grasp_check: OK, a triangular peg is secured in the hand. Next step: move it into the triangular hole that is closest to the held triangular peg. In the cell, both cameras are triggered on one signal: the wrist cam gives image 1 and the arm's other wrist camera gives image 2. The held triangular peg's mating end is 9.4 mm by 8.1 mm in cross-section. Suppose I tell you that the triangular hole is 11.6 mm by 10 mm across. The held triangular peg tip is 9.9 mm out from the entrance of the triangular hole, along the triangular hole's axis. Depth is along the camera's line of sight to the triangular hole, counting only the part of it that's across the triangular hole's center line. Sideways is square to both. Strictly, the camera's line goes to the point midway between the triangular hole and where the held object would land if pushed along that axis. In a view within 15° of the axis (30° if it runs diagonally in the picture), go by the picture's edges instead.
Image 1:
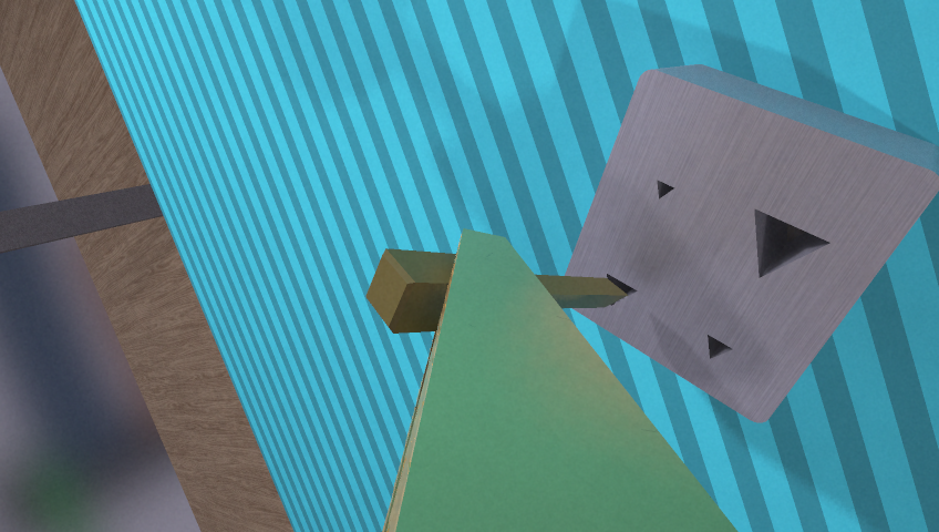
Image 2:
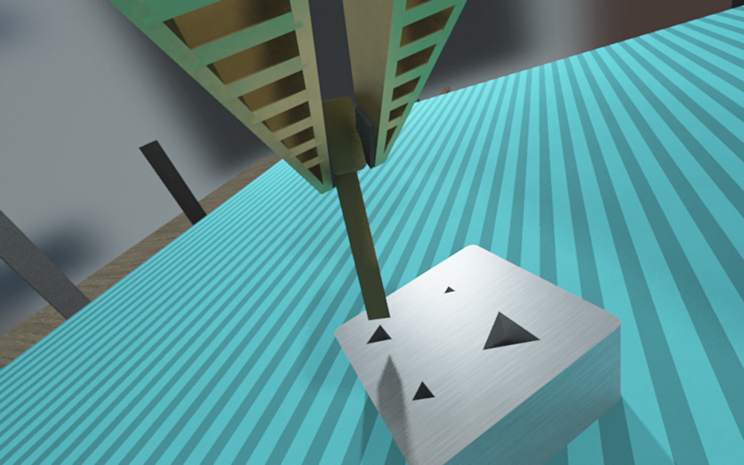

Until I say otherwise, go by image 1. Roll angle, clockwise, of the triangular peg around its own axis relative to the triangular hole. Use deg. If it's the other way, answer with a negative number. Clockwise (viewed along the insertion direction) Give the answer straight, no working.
2
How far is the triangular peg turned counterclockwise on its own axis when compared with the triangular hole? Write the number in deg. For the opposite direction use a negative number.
-2
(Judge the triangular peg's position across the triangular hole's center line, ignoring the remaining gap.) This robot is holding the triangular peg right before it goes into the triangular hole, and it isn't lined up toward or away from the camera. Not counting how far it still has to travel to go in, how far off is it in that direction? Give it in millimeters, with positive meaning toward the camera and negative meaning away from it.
+4.0 mm
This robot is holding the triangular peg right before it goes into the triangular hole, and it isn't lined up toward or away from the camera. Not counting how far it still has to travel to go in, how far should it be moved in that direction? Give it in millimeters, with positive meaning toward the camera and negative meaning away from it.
-4.0 mm
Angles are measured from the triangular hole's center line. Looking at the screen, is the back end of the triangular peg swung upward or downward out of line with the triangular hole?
upward
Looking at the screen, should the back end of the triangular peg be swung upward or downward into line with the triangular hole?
downward
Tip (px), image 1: [612, 293]
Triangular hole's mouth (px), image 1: [618, 290]
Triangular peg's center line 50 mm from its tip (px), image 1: [502, 292]
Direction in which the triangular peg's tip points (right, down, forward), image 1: [0.73, 0.04, 0.68]
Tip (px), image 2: [380, 316]
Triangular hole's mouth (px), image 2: [379, 335]
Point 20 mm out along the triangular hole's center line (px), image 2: [362, 301]
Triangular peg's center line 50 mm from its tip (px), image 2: [352, 196]
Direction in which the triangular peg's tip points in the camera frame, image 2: [0.22, 0.96, 0.16]
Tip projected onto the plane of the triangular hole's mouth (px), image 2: [388, 332]
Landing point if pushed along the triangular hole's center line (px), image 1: [626, 283]
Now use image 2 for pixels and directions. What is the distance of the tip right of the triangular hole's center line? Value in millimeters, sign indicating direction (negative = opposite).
3.9
